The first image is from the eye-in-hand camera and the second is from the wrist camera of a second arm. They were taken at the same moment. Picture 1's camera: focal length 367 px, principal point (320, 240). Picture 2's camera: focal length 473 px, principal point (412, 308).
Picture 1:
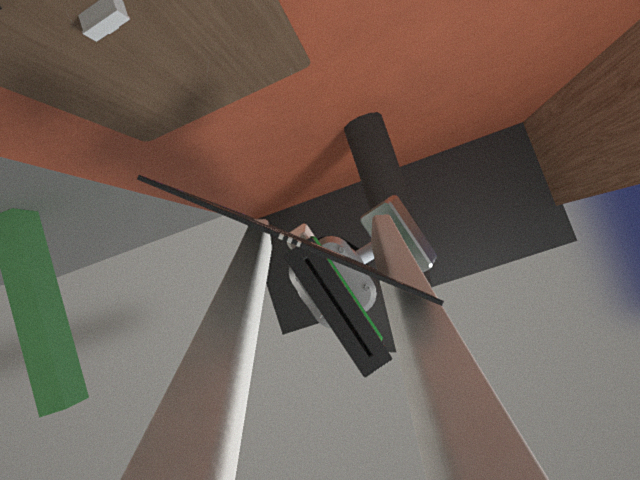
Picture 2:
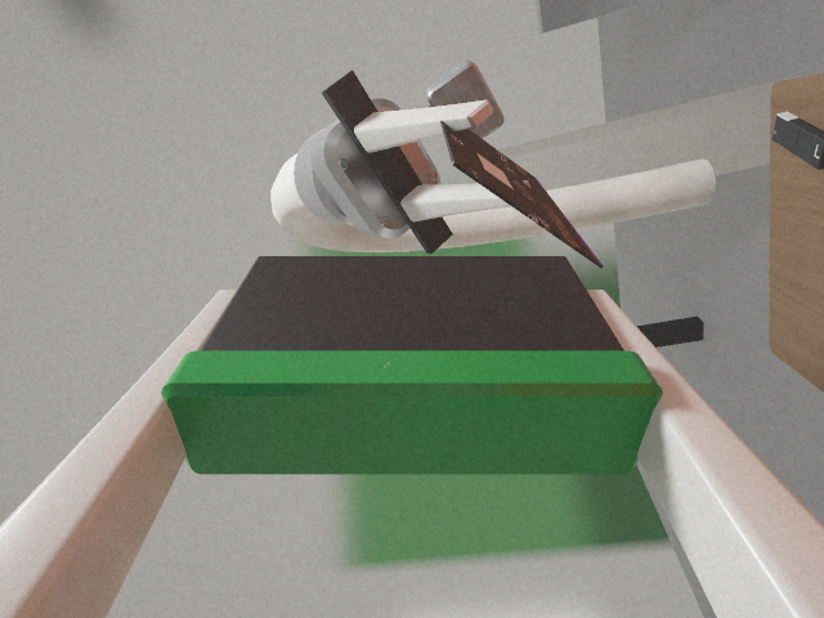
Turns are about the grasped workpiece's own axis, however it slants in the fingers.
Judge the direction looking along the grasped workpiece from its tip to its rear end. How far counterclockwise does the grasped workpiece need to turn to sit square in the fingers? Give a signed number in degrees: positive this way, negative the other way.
-25
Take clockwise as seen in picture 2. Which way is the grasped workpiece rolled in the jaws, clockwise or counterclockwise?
Counterclockwise
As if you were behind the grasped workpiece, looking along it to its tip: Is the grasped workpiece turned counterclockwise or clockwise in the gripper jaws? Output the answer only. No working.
Clockwise
